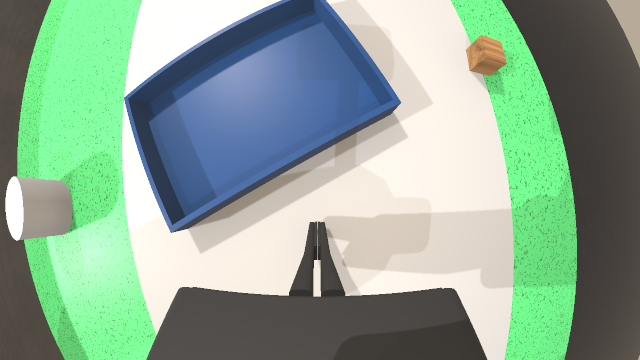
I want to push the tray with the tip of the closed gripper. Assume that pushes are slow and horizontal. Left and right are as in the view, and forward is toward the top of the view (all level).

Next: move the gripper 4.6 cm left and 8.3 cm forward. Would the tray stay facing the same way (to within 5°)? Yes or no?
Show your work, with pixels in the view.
The push goes from [317, 228] to [252, 111].
In the view, it goes mostly up.
The center of mass is at [247, 101].
The push's line passes through the center of mass.
Pushing up, through the center of mass, slides it with almost no turn.
Answer: Yes

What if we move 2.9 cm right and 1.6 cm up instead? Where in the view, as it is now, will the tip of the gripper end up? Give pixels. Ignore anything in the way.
[364, 231]

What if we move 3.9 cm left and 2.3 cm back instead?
[261, 260]
